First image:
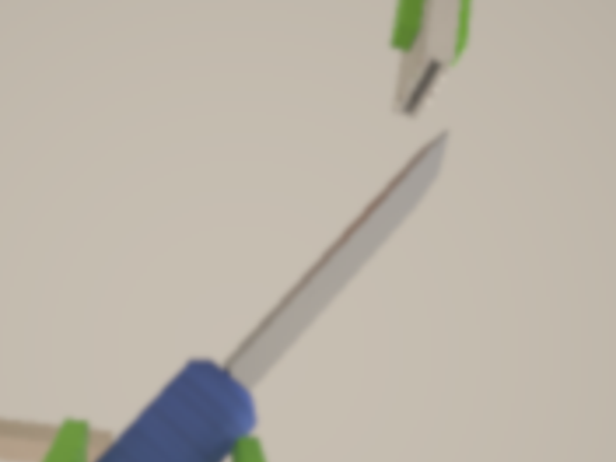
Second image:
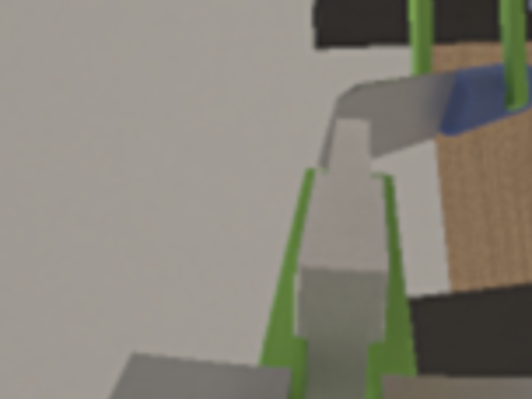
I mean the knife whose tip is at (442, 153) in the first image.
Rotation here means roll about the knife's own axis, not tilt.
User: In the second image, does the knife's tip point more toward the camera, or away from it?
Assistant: Toward
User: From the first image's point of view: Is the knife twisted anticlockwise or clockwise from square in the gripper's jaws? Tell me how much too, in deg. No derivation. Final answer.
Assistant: Anticlockwise, 15°
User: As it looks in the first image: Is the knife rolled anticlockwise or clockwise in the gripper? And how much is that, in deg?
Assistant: Anticlockwise, 15°
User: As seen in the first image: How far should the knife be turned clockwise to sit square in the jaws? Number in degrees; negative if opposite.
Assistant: 15
